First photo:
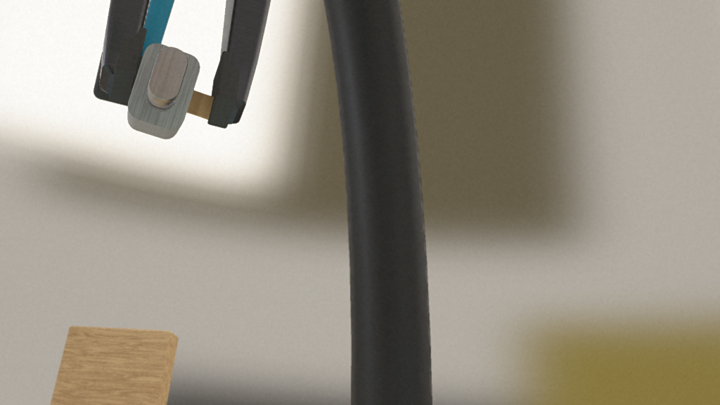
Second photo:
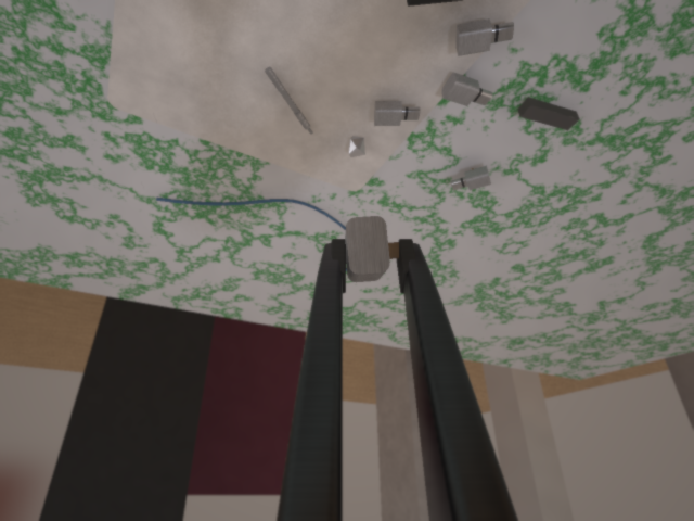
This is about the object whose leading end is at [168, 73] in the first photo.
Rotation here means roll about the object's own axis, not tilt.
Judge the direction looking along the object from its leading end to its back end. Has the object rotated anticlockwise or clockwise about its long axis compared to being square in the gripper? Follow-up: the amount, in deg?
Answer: Clockwise, 5°

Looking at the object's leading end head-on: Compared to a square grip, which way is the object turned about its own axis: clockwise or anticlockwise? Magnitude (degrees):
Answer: Clockwise, 5°

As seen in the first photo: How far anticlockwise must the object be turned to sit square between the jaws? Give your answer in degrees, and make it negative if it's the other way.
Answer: 5

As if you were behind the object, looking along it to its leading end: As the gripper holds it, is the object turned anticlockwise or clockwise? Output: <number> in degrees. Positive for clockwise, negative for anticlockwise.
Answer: -5
